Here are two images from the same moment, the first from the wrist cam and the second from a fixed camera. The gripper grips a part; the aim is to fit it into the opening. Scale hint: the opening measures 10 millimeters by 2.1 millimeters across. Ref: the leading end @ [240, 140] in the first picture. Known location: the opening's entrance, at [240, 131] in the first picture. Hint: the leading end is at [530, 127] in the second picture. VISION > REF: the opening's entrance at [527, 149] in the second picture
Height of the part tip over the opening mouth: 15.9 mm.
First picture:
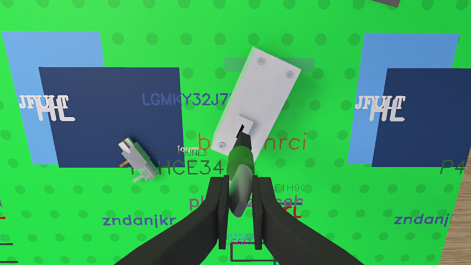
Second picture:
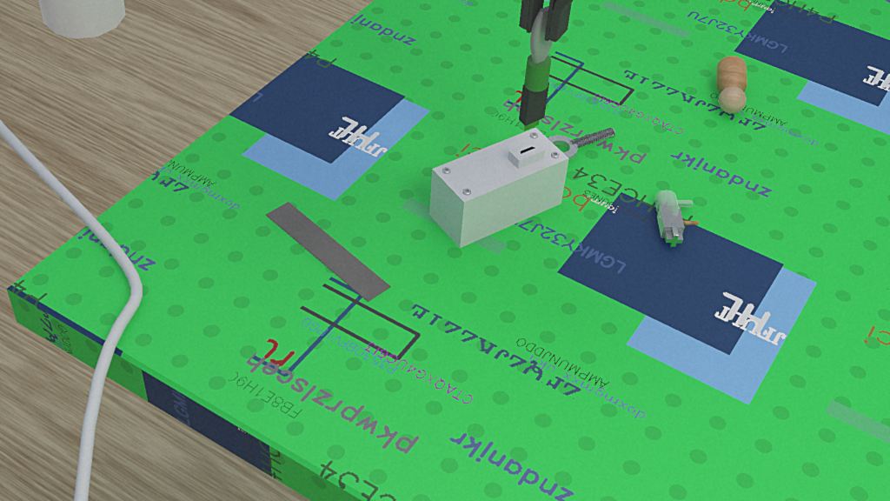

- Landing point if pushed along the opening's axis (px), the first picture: [240, 131]

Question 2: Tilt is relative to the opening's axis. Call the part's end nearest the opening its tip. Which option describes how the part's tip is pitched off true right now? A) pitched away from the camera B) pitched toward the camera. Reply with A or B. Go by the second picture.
A

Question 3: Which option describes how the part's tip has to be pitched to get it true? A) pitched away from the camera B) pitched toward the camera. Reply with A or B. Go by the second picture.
B

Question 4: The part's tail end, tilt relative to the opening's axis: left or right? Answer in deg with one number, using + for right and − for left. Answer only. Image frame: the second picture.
0
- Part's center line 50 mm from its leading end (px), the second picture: [540, 54]
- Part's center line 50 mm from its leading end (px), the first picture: [240, 174]
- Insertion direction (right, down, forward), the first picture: [-0.01, -0.32, 0.95]
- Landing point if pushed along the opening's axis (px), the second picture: [527, 149]
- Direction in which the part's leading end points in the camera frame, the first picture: [0.01, -0.26, 0.97]
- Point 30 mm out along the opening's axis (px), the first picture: [241, 149]
